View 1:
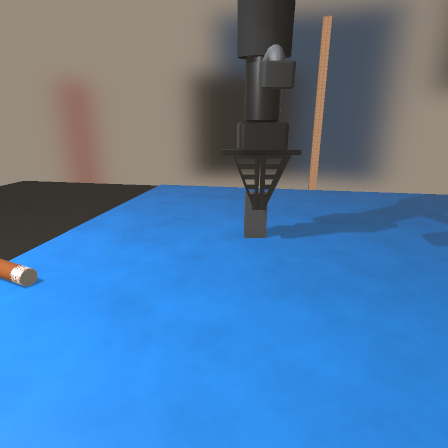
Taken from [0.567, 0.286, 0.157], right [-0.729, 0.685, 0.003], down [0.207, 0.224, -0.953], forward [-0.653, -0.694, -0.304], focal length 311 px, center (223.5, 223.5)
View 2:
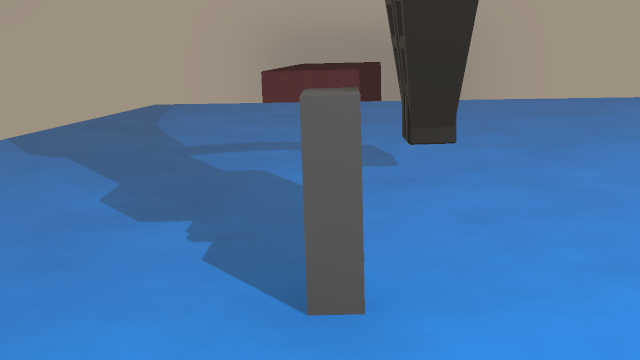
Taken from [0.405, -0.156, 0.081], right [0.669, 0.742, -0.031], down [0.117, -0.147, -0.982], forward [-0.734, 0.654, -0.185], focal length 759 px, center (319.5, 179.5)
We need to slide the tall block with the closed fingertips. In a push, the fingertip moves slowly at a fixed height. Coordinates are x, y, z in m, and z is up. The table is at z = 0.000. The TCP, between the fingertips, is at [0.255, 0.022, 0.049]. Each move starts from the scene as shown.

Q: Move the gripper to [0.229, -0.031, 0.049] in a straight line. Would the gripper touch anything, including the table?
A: Yes

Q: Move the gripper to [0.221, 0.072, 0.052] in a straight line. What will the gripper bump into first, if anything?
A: Nothing

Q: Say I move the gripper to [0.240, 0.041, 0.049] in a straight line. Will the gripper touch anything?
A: No.

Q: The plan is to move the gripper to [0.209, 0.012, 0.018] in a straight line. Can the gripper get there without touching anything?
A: No.

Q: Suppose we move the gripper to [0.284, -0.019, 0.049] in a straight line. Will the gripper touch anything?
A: No
